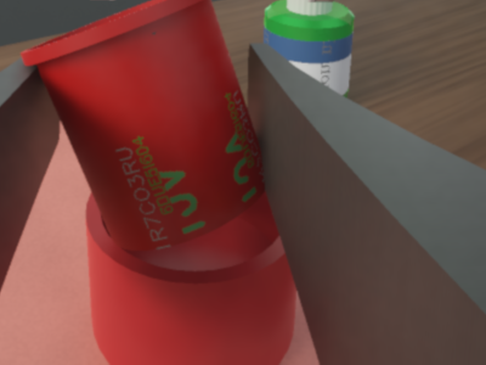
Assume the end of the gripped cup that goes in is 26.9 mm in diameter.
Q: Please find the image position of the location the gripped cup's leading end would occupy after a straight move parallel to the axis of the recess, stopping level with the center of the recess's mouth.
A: (190, 232)
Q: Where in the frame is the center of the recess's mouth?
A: (192, 203)
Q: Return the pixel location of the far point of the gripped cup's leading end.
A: (196, 171)
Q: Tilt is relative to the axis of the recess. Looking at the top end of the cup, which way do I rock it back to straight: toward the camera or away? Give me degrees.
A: Toward the camera, 14°
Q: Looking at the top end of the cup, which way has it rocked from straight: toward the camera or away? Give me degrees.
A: Away from the camera, 14°
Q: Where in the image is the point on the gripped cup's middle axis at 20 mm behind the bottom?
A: (145, 85)
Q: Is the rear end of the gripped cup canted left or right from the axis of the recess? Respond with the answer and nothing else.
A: Left
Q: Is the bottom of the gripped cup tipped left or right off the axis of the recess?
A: Right
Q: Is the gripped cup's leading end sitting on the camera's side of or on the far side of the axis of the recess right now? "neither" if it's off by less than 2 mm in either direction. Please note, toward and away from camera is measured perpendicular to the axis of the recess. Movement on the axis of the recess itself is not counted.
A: Camera's side
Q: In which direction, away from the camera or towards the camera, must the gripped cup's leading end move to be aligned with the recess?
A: Away
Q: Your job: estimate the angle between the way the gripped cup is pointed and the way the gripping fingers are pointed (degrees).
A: 97
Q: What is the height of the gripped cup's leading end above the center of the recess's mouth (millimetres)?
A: 5.8
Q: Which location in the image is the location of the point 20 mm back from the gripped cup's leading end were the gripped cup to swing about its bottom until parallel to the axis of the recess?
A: (190, 87)
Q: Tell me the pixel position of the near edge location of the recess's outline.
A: (193, 270)
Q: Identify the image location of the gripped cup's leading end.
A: (190, 201)
